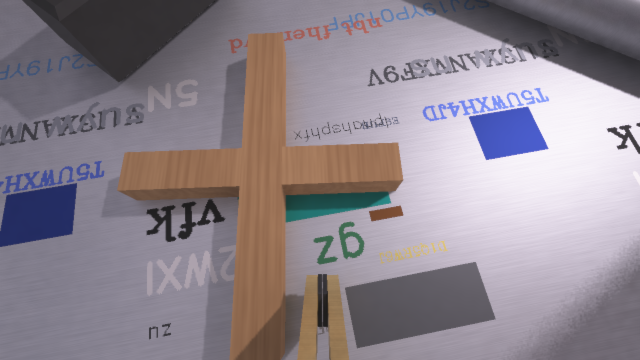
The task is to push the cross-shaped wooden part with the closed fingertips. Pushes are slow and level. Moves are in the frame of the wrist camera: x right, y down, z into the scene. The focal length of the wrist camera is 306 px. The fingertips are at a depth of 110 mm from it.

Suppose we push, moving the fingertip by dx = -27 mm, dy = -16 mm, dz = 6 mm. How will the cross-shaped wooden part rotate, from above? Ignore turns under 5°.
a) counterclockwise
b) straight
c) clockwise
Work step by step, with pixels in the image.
The push goes from (322, 289) to (250, 241).
In the image, it goes mostly left.
The center of mass is at (264, 172).
The push's line passes below the center of mass.
Pushing left, below the center of mass, turns it clockwise.
Answer: c
